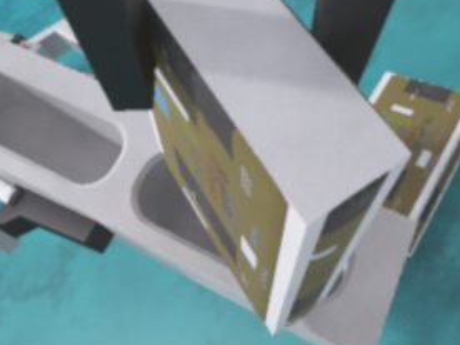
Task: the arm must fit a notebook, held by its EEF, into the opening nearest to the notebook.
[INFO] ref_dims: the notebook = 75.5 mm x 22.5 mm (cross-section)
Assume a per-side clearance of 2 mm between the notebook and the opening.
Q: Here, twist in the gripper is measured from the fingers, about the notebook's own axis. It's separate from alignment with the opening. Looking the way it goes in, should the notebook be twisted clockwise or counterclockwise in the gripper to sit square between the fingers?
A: It should be twisted clockwise in the gripper.

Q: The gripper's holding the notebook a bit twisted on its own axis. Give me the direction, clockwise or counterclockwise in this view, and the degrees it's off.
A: Counterclockwise, 30.9°

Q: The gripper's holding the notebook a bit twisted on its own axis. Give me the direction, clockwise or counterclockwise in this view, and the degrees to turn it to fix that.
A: Clockwise, 30.9°

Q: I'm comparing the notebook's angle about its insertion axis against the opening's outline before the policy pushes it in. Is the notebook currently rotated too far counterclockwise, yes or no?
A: No.

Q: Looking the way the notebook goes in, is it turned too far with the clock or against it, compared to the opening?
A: With it

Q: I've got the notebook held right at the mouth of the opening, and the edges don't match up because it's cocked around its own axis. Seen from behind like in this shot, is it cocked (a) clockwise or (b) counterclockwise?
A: a

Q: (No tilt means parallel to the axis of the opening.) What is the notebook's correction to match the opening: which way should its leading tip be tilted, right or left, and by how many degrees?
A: Right, 5.1 degrees

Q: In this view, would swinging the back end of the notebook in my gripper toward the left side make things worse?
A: No

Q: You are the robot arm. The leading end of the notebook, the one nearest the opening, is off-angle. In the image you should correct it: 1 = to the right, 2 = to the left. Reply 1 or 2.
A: 1
